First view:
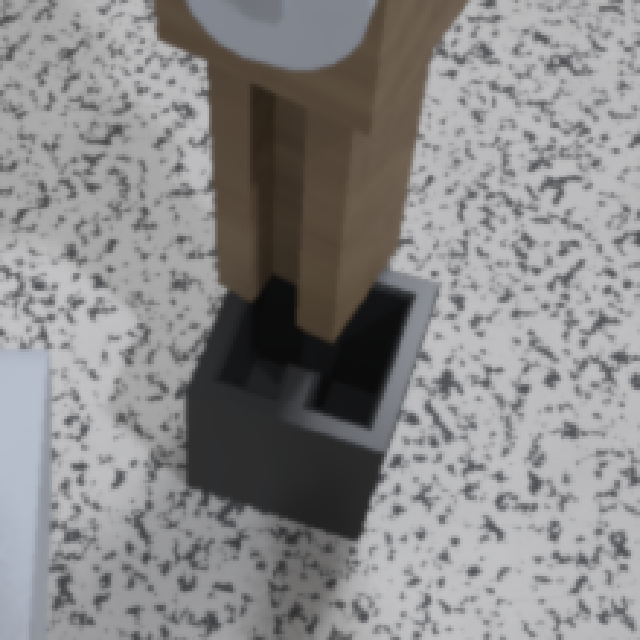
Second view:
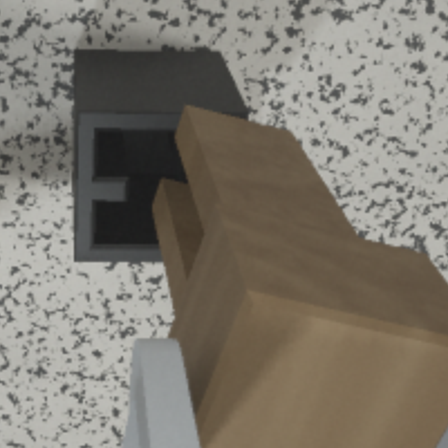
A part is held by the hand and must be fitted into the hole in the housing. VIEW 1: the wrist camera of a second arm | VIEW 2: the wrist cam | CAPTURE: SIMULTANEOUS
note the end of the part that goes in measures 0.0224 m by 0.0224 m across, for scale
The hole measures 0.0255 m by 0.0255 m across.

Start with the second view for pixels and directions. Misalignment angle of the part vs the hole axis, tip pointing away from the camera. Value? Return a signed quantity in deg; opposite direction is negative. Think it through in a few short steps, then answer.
Tip at (220, 170)
50 mm back along its center line: (266, 286)
If it were straight, that would be at (265, 298)
The difference has a component of 11.4 px closer to the camera
At about 5.25 px/mm, that's 11.4 / 5.25 = 2.2 mm
Its back end leans asin(2.2 / 50) = 3° that way, so its tip points farther from the camera
=> 3
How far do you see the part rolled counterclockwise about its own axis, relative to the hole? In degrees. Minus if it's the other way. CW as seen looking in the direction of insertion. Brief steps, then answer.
Across its tip, its midline runs from (167, 157) to (271, 182)
Matched to the hole, that would run from (165, 169) to (274, 170)
So it's rolled about 13° clockwise
=> -13
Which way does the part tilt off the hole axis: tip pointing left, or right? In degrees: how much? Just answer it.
1° left
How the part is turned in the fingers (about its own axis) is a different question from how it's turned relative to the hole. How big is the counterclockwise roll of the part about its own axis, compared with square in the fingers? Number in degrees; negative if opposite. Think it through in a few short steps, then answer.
Across its tip, its midline runs from (167, 157) to (271, 182)
Square in the fingers, that would run from (165, 169) to (274, 170)
So it's rolled about 13° clockwise
=> -13
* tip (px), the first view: (308, 265)
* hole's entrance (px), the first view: (315, 336)
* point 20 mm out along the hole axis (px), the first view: (326, 272)
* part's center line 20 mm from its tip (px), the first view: (312, 196)
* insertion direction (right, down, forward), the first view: [0.05, 0.46, 0.89]
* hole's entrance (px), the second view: (157, 191)
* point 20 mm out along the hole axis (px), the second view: (166, 236)
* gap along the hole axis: 0.8 mm
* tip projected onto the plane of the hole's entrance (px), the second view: (219, 168)
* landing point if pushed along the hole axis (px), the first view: (308, 268)
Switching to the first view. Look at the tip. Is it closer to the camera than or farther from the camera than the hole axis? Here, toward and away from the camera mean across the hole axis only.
farther
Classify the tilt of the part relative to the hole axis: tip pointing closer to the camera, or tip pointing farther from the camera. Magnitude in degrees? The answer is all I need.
0°
